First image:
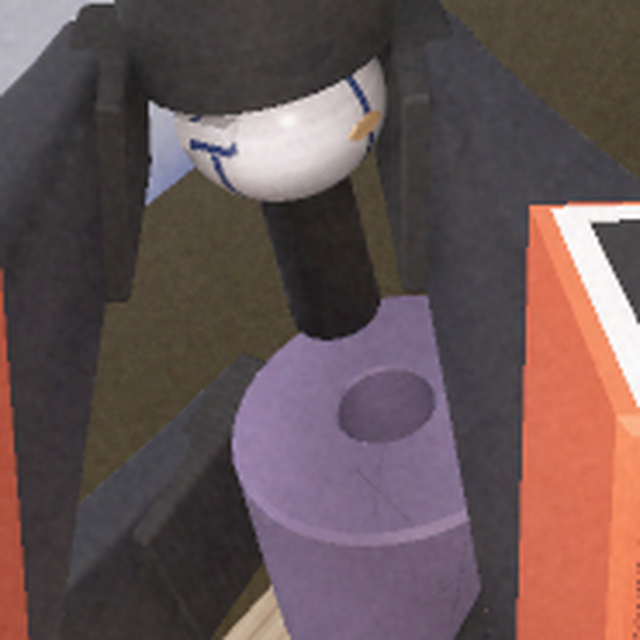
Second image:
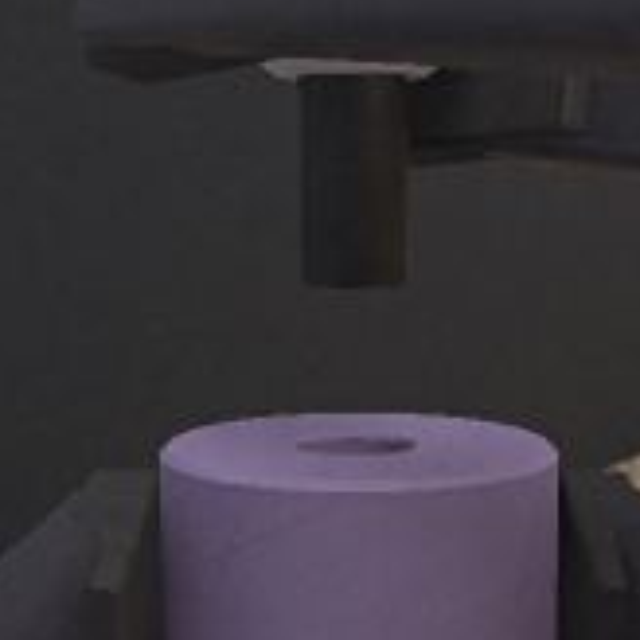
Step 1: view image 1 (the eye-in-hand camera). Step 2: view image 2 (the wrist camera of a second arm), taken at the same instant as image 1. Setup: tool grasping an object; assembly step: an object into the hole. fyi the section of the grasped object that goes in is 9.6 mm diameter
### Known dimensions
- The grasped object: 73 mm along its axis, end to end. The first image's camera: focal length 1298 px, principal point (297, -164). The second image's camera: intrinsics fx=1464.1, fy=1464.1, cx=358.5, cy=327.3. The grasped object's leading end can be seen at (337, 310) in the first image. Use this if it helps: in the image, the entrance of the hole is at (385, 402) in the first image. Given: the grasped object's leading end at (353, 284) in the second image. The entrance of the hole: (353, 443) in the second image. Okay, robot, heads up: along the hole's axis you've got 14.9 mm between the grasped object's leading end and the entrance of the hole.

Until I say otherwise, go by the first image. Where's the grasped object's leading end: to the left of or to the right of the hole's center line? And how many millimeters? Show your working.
Tip at (337, 310), hole at (385, 402)
Gap along the axis ≈ 14.9 mm
Pushed straight in, it lands at (367, 422)
Its miss has a component of 22.5 px to the left
Scale that way ≈ 9.09 px/mm
Offset = 22.5 / 9.09 = 2.5 mm
Final answer: left, 2.5 mm
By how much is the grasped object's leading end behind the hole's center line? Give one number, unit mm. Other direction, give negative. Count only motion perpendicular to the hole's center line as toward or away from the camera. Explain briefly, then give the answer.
The first image: tip at (337, 310), hole at (385, 402)
The second image: tip at (353, 284), hole at (353, 443)
Let g be the gap along the axis, d the offset away from the first image's camera, and s the offset to the right in the first image
s ≈ -2.5 mm
In the first image it looks 9.8 mm out along the axis: 0.76 g + 0.65 d + 0.01 s = 9.8
In the second image it looks -0.1 mm across the axis (right is positive): -0.74 d + 0.68 s = -0.1
Solving: g = 14.8 mm, d = -2.2 mm
Final answer: -2.2
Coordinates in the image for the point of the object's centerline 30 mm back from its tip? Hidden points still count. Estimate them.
(270, 60)
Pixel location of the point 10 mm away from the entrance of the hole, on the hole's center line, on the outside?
(366, 328)
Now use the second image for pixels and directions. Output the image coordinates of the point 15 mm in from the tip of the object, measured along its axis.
(352, 114)
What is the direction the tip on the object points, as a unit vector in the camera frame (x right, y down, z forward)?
[0.00, 1.00, 0.10]
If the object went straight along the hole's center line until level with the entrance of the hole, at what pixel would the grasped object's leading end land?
(353, 449)
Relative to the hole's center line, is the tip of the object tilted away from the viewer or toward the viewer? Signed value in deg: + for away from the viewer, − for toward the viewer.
0
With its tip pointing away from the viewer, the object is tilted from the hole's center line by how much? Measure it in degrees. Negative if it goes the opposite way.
0
